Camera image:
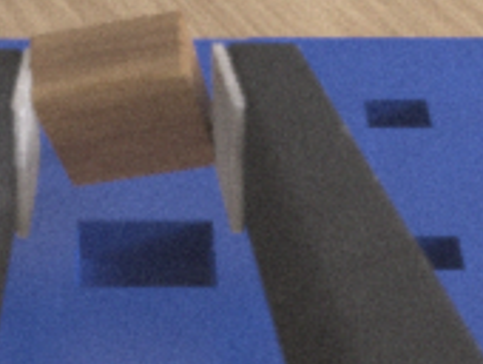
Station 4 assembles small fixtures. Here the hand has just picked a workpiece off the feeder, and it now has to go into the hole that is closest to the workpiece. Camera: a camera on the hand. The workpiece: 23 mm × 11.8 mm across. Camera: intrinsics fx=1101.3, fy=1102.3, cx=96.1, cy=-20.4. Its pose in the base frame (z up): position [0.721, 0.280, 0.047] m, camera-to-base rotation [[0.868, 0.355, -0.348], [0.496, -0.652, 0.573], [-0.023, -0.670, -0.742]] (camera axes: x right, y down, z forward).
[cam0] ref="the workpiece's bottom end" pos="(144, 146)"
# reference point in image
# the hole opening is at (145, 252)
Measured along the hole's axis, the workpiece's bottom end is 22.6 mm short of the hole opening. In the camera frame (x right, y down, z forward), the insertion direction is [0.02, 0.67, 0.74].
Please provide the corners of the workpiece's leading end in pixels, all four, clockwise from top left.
(78, 129), (209, 108), (214, 164), (78, 185)

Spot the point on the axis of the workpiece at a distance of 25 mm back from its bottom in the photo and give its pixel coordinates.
(104, 52)

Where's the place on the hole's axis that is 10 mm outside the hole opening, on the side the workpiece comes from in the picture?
(146, 223)

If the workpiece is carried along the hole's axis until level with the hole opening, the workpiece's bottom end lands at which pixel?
(143, 218)

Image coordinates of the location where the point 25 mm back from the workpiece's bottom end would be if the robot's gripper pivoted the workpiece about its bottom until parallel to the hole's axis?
(146, 48)

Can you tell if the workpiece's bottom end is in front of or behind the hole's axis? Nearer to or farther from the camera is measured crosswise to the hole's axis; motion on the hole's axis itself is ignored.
Behind

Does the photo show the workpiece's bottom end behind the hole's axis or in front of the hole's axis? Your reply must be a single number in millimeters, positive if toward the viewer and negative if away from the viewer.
-6

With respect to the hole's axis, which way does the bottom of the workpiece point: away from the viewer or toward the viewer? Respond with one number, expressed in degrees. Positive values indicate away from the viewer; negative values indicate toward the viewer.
1

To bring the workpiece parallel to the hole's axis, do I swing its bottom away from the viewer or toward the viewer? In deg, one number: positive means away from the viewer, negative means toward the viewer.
-1

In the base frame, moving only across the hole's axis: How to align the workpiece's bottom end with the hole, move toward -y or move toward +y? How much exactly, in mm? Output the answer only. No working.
-y, 6 mm

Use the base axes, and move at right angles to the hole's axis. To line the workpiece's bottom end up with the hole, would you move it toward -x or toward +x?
+x

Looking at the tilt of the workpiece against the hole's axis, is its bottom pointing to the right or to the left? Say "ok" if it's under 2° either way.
Right

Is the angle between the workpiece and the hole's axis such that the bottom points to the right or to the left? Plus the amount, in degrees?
Right, 14°

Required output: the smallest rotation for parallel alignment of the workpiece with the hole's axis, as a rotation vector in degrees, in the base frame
[-7, 12, 0]

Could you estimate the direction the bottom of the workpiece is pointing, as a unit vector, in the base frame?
[0.20, 0.12, -0.97]
